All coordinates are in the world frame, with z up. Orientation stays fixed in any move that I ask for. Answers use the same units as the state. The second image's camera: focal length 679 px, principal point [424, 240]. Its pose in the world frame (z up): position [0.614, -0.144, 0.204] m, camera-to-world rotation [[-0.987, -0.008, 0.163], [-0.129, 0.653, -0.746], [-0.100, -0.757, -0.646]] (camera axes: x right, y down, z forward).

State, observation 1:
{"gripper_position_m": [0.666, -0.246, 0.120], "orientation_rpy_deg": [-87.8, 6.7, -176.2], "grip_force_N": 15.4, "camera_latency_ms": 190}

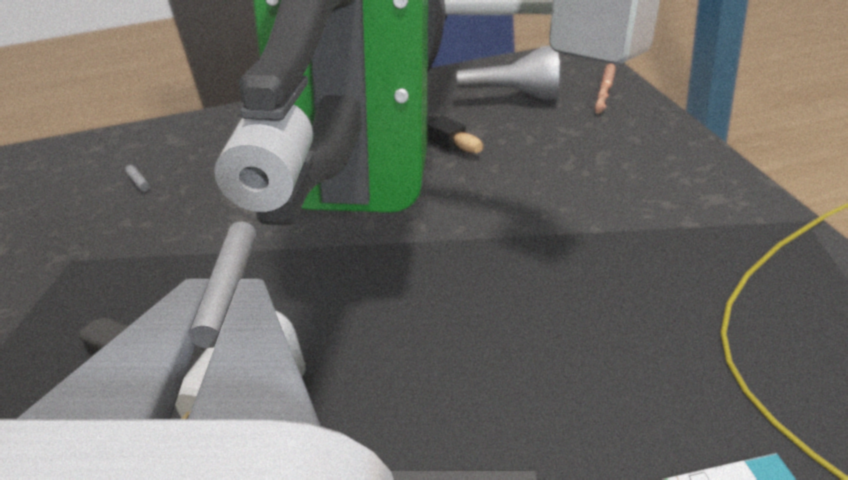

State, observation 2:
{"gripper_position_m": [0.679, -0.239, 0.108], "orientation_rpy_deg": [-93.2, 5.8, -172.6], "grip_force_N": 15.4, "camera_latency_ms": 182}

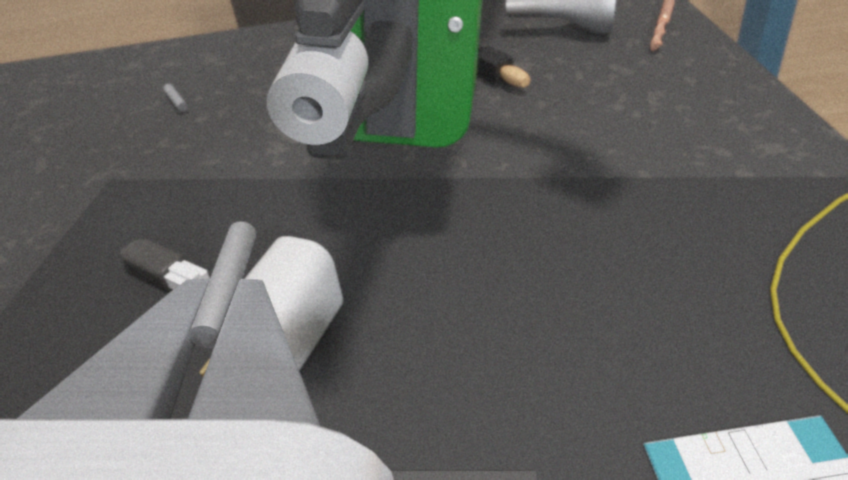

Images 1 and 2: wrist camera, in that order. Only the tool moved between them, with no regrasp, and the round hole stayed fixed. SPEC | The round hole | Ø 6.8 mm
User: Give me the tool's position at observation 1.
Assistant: [0.666, -0.246, 0.120]
